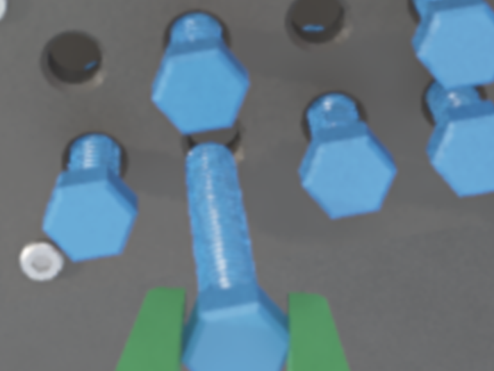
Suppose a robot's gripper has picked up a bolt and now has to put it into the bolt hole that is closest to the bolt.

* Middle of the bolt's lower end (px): [209, 164]
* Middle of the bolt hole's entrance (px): [214, 142]
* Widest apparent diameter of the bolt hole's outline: 53 px
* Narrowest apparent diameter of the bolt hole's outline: 48 px
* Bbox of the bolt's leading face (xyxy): [185, 141, 233, 186]
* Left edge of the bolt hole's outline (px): [187, 144]
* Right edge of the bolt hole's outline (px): [241, 139]
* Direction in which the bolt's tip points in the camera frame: [-0.08, -0.26, 0.96]
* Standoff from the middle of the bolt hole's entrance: 4.9 mm
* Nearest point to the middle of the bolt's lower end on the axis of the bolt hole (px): [216, 160]
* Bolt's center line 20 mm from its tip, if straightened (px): [217, 250]
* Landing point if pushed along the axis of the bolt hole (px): [208, 145]
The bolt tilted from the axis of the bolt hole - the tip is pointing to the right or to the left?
Left
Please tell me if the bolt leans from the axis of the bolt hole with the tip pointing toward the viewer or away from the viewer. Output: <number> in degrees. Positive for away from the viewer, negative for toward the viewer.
+1
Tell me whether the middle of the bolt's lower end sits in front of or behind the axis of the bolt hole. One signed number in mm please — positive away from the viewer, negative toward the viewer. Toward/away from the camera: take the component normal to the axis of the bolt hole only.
+0.4
